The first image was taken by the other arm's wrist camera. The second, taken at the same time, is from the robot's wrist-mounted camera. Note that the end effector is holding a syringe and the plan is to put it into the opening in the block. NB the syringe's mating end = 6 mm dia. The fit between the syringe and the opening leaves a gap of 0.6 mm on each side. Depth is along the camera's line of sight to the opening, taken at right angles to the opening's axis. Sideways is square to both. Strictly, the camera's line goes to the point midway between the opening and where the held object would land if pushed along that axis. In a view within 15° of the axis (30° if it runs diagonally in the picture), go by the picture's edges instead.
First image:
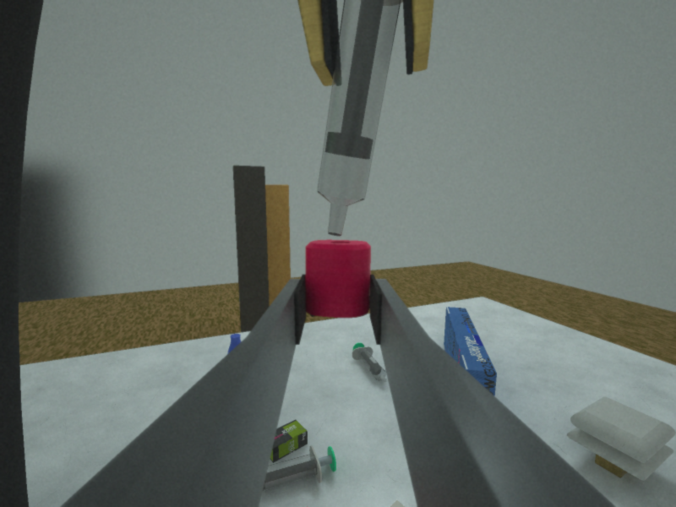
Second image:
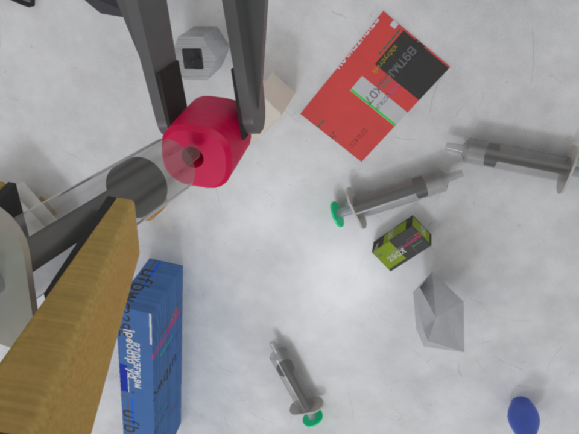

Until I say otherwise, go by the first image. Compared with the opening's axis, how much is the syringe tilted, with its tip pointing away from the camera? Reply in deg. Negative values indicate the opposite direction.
8

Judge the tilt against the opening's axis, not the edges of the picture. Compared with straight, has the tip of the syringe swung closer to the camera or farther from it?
farther

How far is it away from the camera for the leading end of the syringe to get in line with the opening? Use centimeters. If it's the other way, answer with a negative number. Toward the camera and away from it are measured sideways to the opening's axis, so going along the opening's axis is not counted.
0.35

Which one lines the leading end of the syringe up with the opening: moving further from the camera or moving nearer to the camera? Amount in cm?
0.35 cm further
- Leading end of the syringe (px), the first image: [334, 234]
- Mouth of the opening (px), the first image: [340, 242]
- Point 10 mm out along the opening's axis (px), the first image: [341, 213]
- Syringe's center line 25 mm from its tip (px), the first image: [346, 159]
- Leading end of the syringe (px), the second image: [193, 151]
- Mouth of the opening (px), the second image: [192, 157]
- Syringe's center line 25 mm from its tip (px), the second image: [145, 181]
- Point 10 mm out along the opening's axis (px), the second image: [180, 172]
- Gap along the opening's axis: 0.30 cm
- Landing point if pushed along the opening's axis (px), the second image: [196, 147]
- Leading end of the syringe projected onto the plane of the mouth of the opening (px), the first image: [334, 243]

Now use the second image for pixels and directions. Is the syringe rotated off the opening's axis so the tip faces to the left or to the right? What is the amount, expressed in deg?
12 degrees right

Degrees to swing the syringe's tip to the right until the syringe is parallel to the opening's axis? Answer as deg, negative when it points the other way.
-12
